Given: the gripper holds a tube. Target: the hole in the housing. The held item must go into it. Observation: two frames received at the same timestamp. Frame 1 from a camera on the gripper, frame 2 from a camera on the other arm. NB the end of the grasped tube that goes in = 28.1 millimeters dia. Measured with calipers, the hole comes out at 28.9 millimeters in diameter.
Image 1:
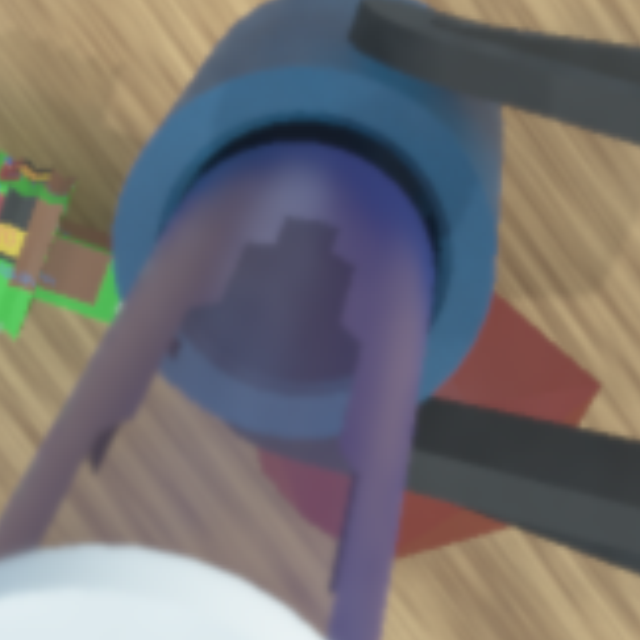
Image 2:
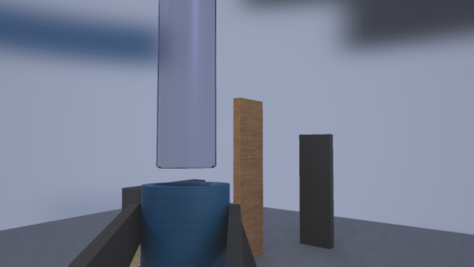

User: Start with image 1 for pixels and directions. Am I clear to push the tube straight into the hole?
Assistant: Yes. It's lined up and straight, so push it straight in.
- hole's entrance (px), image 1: [304, 255]
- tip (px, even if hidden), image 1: [297, 273]
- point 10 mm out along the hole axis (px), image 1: [295, 279]
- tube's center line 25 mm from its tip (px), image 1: [274, 341]
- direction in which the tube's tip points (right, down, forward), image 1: [0.01, -0.19, 0.98]
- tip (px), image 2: [186, 168]
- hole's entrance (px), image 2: [186, 184]
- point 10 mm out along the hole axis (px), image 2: [186, 162]
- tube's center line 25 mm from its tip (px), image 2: [187, 115]
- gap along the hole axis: 7.4 mm
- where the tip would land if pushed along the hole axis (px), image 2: [186, 184]
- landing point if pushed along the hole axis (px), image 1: [304, 255]
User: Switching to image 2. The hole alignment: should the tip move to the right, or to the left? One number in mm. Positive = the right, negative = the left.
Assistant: 0.0
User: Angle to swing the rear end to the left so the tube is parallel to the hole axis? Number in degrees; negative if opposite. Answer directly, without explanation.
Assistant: 0
